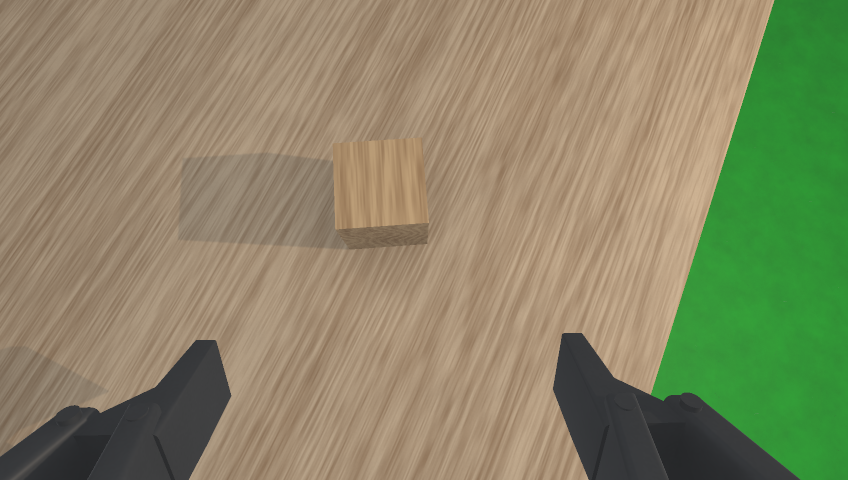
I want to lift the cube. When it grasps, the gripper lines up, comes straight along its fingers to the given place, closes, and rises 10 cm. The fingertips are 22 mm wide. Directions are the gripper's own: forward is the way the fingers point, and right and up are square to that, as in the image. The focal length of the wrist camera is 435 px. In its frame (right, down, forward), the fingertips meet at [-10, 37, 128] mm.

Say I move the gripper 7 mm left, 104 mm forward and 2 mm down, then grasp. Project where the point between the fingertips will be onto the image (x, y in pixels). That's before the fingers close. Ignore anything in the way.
[387, 225]

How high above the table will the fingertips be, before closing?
14 mm

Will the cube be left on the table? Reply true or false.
false

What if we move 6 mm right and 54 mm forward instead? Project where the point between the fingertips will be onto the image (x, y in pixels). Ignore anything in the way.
[413, 271]

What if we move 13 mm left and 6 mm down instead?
[348, 381]
